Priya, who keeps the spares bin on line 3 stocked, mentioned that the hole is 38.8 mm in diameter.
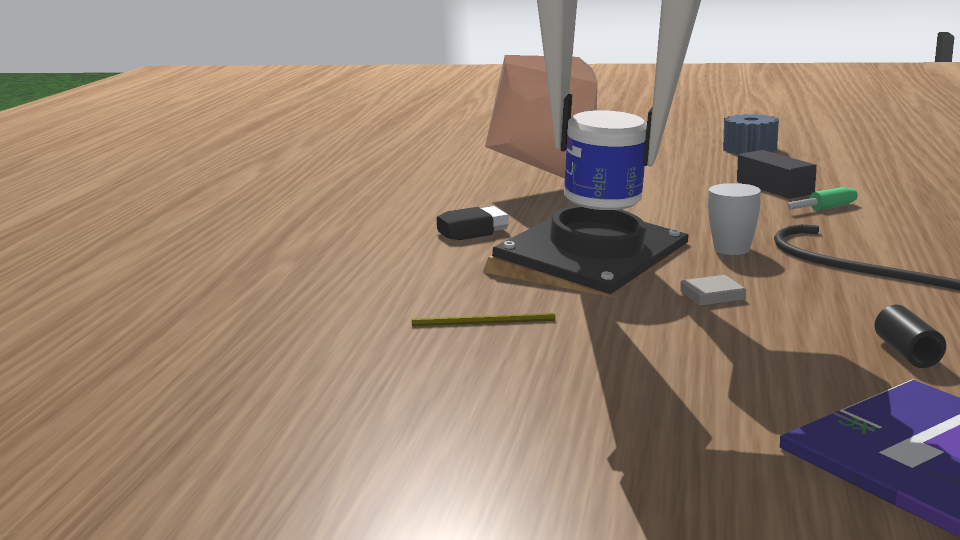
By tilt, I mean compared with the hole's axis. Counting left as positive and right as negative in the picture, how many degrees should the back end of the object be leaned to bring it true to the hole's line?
-3°
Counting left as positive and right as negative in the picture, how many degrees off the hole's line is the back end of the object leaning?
3°
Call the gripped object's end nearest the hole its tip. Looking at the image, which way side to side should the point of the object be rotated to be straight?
Left
